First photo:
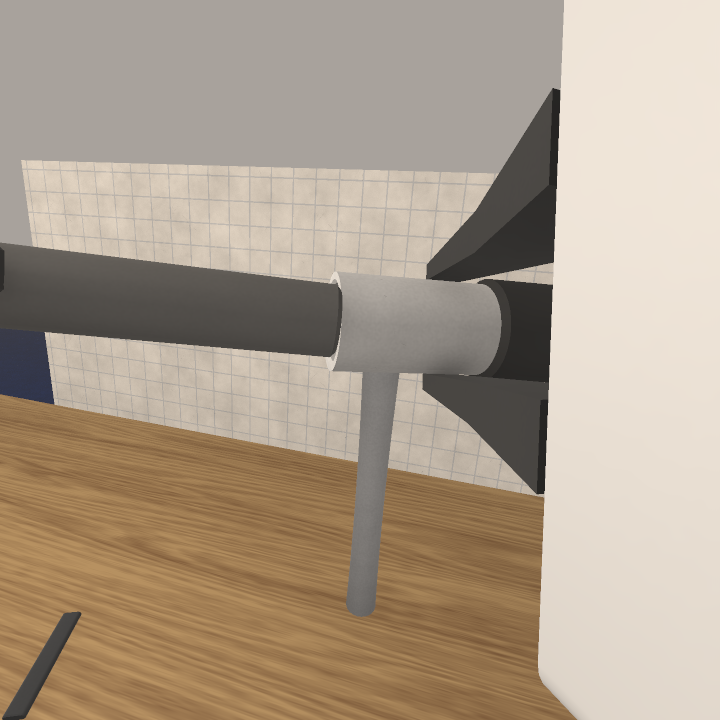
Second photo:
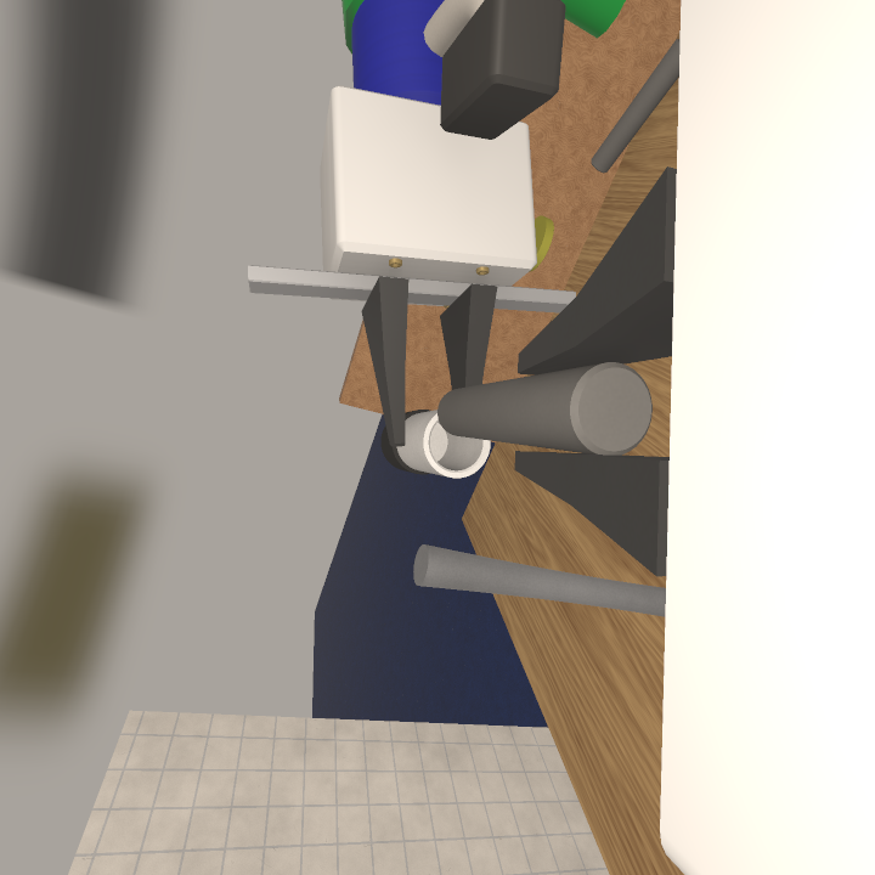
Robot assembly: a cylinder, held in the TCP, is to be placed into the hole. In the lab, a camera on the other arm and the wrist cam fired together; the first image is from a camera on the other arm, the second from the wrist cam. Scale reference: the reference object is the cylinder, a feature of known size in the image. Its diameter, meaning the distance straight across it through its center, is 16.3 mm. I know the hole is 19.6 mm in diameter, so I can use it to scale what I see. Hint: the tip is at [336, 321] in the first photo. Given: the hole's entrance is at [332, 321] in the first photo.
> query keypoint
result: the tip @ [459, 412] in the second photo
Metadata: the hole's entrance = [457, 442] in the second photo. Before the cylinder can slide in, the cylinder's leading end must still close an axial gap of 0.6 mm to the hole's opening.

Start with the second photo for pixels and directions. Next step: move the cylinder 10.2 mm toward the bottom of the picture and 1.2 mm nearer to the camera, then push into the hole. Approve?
Not yet. Tilt the cylinder's back end 3 deg toward the top of the picture and 3 deg further from the camera, pivoting on its tip. Then make that move, and guide it straight in.
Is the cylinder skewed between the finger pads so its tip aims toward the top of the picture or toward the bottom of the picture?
Up
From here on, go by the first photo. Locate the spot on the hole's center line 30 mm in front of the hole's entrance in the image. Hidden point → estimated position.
[203, 314]
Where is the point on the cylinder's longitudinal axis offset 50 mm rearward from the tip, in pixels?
[89, 295]
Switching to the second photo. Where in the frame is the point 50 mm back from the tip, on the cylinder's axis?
[521, 411]
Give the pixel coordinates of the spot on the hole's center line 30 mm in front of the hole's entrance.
[494, 442]
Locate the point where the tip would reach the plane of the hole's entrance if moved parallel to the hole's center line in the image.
[458, 412]
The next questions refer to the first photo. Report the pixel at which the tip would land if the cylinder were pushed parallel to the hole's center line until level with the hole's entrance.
[339, 321]
